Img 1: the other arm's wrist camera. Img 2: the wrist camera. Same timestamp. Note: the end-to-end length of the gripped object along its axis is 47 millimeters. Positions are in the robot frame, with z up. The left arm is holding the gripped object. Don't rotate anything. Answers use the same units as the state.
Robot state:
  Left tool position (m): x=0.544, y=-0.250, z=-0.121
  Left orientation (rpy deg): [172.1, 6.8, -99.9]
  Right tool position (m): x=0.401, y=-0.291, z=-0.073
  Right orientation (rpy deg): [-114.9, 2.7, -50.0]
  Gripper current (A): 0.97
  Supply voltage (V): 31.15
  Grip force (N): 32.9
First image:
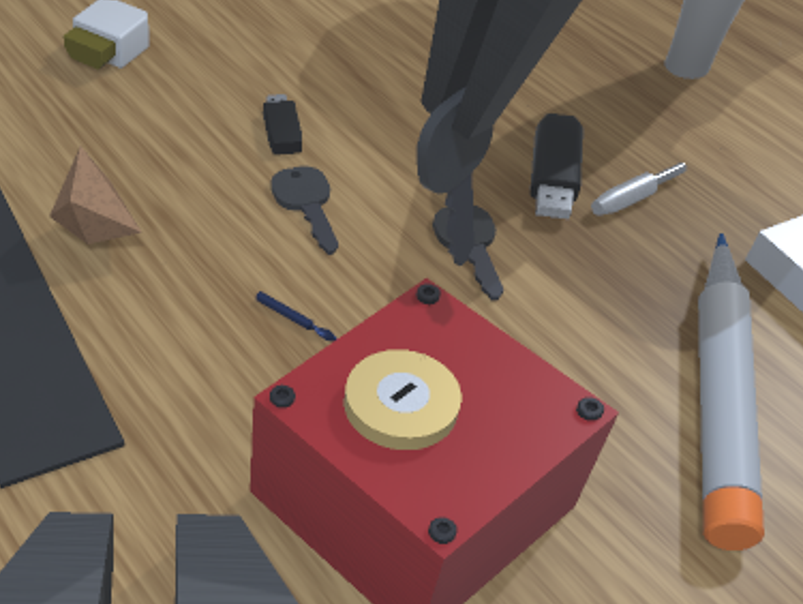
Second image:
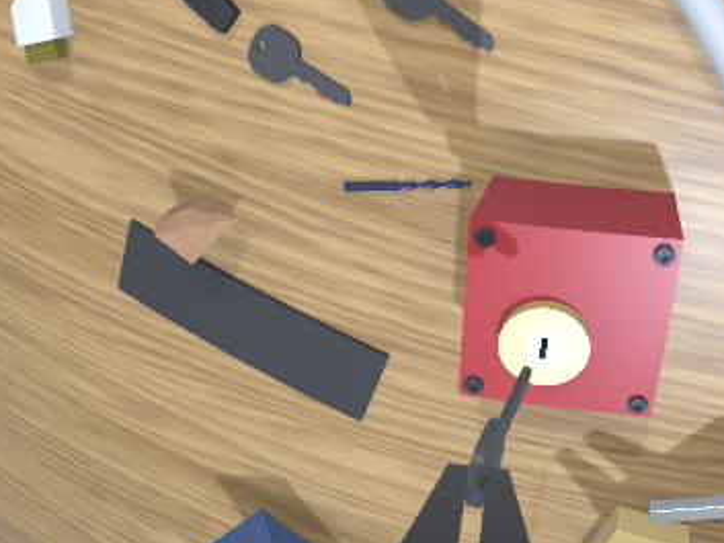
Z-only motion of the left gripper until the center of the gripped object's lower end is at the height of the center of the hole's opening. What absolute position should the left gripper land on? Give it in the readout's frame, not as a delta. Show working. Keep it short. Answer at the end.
Now at x=0.544, y=-0.250, z=-0.121
Move by x=0.000, y=0.000, z=-0.037
x: 0.544 + 0.000 = 0.544
y: -0.250 + 0.000 = -0.250
z: -0.121 - 0.037 = -0.158
So: x=0.544, y=-0.250, z=-0.158
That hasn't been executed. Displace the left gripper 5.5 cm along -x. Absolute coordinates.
x=0.489, y=-0.250, z=-0.121
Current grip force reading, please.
32.9 N
